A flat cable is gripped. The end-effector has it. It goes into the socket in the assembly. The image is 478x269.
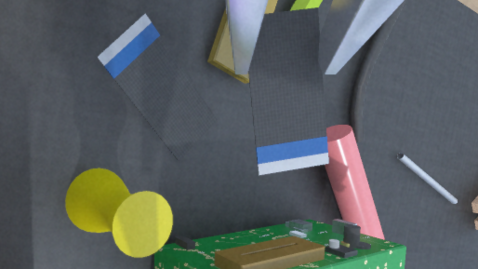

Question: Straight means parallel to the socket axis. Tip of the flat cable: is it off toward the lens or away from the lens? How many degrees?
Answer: Away from the lens, 4°
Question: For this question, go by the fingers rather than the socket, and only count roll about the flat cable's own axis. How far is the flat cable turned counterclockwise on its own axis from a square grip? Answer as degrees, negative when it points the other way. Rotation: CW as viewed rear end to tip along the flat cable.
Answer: 8
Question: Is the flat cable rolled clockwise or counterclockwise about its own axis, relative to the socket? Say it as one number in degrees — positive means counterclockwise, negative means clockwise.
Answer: -21
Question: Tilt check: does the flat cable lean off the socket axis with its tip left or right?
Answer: right
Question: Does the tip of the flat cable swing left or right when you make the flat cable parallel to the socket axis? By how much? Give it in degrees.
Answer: left, 7°
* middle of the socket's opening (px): x=270, y=249
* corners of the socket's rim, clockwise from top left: x=241, y=254, x=295, y=243, x=298, y=244, x=244, y=255
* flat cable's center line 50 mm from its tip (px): x=282, y=25
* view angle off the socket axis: 72°
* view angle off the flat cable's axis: 79°
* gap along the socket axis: 30.4 mm
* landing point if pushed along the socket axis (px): x=289, y=249
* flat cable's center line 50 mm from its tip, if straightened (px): x=301, y=25
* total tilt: 8°
